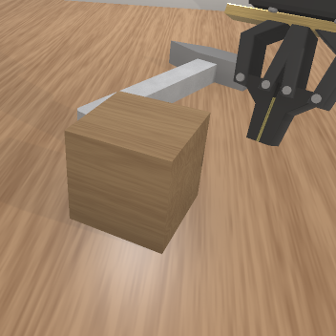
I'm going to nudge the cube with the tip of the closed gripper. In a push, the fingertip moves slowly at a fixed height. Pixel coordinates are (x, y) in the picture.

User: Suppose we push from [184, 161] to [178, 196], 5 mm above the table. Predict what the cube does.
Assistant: It slides, and turns clockwise by about 25° (seen from above).
